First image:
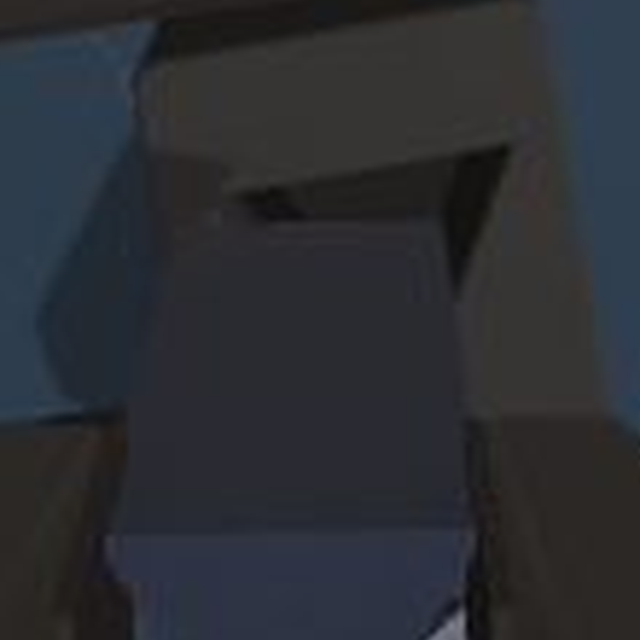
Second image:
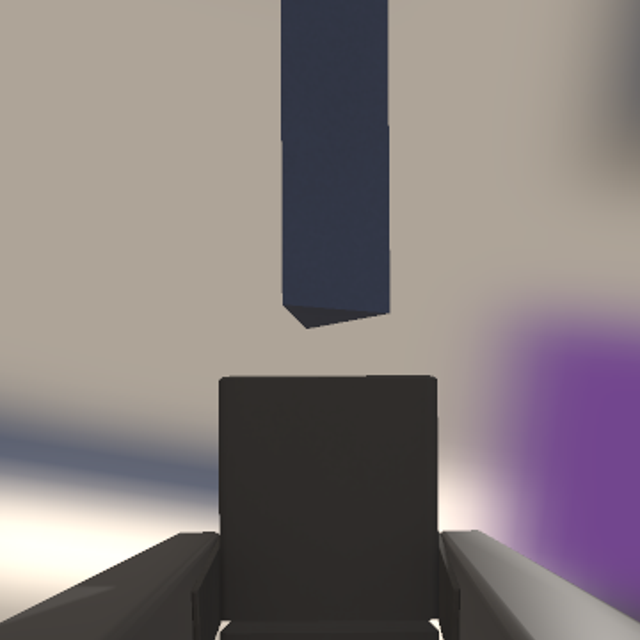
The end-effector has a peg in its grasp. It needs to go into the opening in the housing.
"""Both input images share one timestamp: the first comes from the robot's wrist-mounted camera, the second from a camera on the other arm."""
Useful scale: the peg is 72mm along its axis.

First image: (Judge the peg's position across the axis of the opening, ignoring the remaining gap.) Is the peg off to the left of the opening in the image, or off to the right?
It's off to the left.

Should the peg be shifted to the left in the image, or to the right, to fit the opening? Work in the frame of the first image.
It should be shifted to the right.

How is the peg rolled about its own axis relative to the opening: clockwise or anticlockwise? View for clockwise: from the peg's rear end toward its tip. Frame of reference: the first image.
clockwise

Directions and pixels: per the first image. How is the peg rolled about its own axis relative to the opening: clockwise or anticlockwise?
clockwise
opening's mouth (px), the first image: (374, 258)
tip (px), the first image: (311, 296)
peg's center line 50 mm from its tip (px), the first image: (300, 505)
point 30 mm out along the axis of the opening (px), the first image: (378, 358)
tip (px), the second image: (326, 316)
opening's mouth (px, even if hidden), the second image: (329, 390)
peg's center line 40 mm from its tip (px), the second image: (324, 49)
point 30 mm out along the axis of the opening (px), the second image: (328, 194)
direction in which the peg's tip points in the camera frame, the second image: [0.01, 1.00, -0.01]
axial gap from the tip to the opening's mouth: 10.5 mm
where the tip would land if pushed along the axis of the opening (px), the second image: (326, 386)
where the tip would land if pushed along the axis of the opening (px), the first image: (312, 264)
